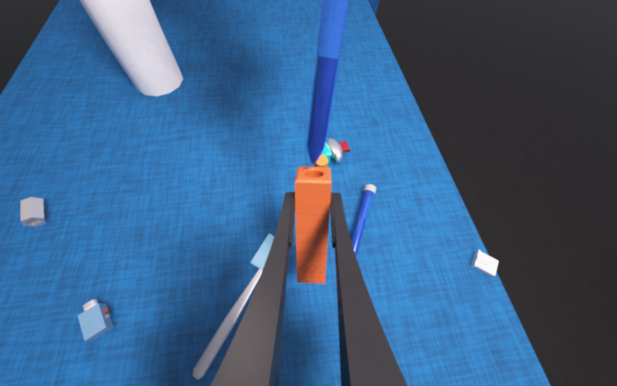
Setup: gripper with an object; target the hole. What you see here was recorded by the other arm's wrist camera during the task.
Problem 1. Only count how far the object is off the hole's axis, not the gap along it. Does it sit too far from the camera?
No.
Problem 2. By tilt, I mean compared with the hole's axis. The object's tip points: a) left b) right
a
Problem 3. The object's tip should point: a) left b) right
b
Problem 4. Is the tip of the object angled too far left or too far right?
Too far left
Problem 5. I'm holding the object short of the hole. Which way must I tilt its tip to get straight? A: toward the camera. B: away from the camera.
A
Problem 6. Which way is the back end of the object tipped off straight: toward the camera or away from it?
The back end is tipped toward the camera.
